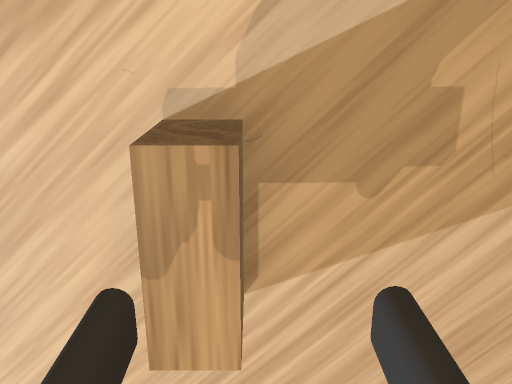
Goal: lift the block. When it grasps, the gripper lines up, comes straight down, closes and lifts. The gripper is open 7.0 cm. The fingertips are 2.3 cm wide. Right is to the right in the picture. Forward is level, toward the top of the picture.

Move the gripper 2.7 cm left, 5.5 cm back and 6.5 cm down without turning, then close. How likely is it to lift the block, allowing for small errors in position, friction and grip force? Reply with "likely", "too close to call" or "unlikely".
unlikely

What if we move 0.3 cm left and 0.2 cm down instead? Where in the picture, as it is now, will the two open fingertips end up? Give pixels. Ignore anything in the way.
[130, 314] and [360, 312]

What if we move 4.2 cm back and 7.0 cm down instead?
[181, 308] and [326, 307]

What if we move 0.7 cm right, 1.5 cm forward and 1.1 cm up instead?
[150, 293] and [412, 291]

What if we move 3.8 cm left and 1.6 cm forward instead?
[2, 271] and [245, 270]
